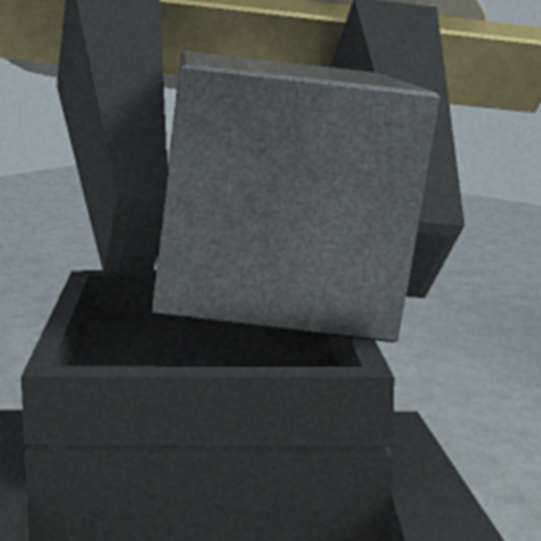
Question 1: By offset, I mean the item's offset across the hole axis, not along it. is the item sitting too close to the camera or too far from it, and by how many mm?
too far from the camera, 4 mm
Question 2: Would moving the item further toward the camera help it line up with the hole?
Yes
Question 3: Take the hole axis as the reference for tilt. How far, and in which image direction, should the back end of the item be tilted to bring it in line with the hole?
7.8° to the left
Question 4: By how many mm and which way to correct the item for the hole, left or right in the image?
9 mm left
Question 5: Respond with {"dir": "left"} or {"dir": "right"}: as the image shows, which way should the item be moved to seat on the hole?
{"dir": "left"}
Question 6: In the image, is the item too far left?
No
